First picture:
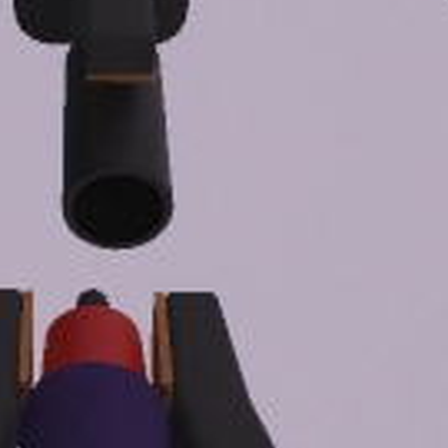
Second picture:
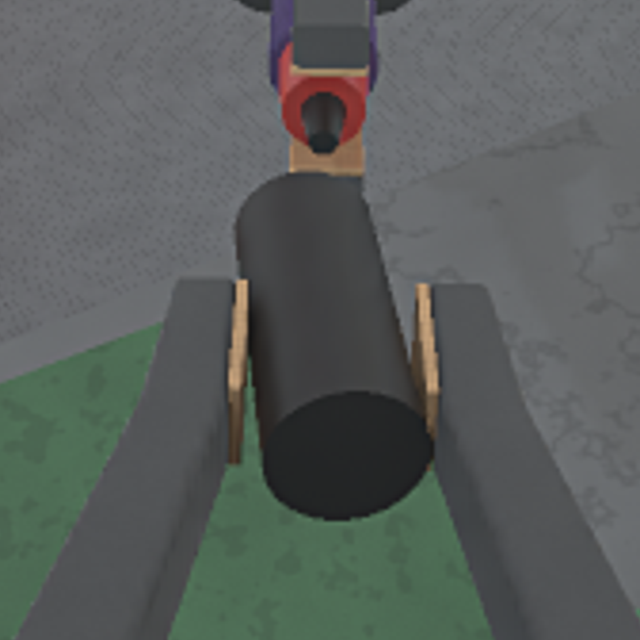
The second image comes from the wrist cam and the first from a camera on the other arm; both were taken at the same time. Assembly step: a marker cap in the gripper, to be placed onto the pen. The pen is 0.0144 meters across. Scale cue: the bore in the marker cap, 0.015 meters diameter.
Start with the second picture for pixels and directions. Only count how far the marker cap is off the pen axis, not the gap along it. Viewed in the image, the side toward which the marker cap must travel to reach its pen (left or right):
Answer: Right
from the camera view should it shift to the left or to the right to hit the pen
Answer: to the right
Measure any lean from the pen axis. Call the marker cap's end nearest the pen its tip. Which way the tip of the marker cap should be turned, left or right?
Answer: It should be turned to the right.
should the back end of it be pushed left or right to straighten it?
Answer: left
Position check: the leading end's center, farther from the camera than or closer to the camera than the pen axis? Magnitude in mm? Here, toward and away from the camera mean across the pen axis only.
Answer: 4 mm closer
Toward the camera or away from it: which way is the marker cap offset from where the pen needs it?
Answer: Toward
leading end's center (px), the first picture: [117, 209]
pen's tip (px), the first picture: [92, 301]
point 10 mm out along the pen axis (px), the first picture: [91, 259]
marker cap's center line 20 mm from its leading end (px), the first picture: [115, 134]
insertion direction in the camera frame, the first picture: [-0.02, 0.49, -0.87]
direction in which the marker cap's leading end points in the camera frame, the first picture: [-0.02, 0.60, -0.80]
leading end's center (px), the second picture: [303, 227]
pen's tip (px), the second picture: [323, 143]
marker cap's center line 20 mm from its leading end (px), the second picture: [322, 327]
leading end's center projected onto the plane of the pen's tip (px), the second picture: [305, 117]
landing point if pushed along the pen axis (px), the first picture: [123, 318]
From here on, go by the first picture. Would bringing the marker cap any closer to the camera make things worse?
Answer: No
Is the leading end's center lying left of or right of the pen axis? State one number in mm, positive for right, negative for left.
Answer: 4
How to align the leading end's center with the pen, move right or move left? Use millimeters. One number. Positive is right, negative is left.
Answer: -4
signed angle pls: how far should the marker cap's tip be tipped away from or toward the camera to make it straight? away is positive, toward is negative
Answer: -7.2°
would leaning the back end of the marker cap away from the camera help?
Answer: yes
